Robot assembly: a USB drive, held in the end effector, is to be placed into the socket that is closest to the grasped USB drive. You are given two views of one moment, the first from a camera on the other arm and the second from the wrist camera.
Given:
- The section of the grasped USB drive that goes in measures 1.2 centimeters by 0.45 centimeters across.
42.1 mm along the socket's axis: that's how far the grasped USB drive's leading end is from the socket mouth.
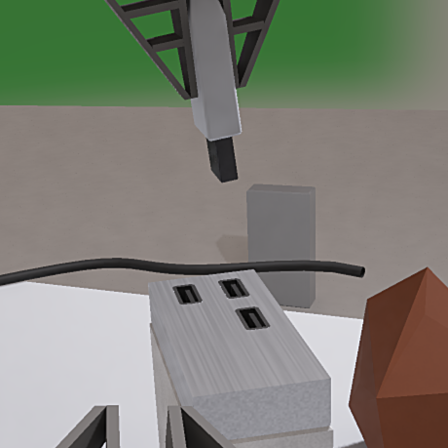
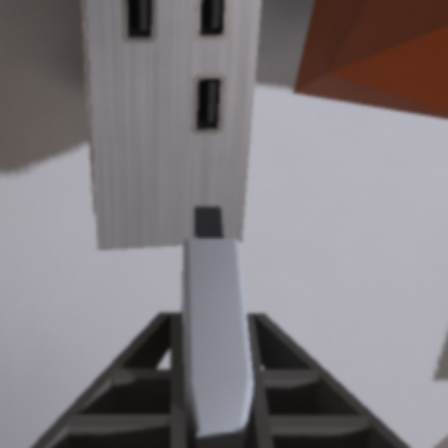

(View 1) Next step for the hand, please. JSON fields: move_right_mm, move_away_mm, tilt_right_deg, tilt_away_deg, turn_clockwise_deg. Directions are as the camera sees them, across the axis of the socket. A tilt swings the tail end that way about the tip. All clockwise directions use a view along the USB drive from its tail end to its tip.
{"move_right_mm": 6.0, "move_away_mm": 2.4, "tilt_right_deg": 6, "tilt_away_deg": 2, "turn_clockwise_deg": 0}
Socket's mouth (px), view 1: [252, 318]
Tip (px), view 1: [224, 175]
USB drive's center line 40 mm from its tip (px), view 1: [200, 16]
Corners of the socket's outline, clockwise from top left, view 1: [238, 310], [254, 308], [266, 326], [249, 328]
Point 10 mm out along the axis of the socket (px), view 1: [251, 285]
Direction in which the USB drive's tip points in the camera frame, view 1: [0.19, 0.90, 0.40]
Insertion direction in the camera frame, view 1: [0.09, 0.92, 0.39]
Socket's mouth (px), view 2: [208, 104]
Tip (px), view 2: [206, 234]
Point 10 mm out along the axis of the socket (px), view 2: [215, 129]
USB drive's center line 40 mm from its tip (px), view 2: [216, 424]
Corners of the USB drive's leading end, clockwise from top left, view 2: [194, 205], [221, 205], [218, 261], [191, 261]
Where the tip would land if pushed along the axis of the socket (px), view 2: [177, 109]
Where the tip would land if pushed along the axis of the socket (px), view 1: [230, 322]
